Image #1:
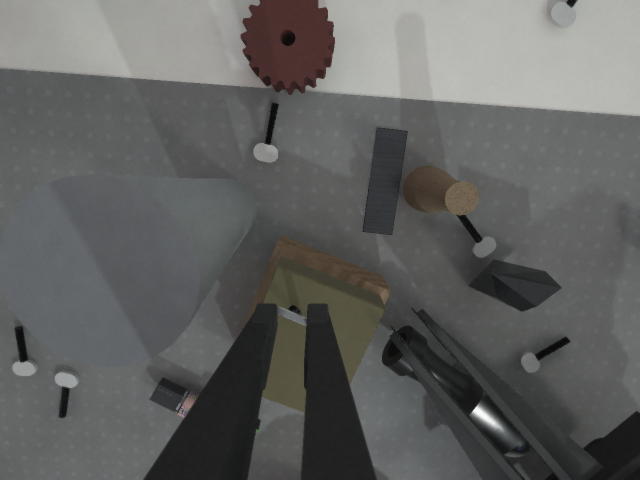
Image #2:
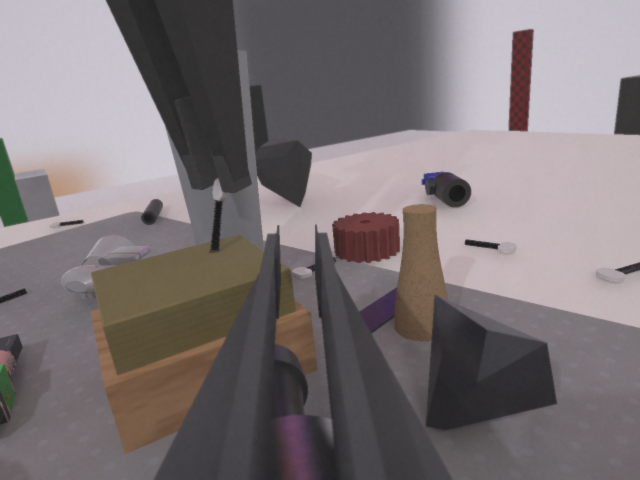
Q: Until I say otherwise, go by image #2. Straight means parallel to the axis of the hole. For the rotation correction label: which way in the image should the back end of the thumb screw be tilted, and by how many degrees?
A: Left, 15°
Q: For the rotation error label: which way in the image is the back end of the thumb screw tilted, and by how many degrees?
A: Right, 15°
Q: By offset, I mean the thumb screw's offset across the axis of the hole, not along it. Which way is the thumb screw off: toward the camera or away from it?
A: Toward the camera, 2.1 mm.
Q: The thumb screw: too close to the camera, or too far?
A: Too close
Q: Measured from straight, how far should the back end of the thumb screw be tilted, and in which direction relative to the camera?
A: 13°, toward the camera
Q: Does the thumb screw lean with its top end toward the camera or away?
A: away
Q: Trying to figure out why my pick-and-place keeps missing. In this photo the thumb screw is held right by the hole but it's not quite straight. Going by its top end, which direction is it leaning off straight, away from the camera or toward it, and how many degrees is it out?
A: Away from the camera, 13°
